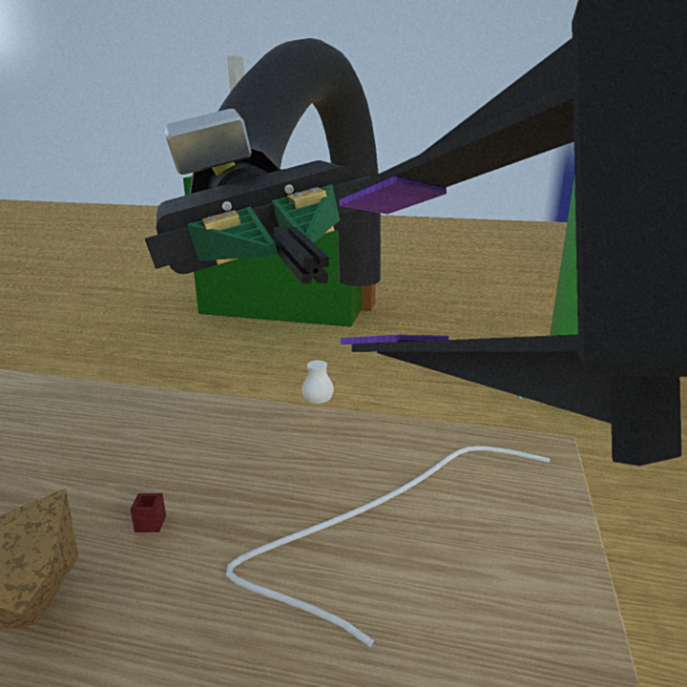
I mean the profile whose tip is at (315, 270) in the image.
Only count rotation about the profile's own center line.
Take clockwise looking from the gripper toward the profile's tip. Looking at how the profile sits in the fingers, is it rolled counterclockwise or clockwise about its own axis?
counterclockwise
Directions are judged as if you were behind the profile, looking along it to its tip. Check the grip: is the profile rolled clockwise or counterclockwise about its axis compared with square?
counterclockwise
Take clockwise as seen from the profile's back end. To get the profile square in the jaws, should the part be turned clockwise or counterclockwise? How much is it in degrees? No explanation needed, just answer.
clockwise, 17°
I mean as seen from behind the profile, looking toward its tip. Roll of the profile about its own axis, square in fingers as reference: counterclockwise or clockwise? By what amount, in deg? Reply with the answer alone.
counterclockwise, 17°
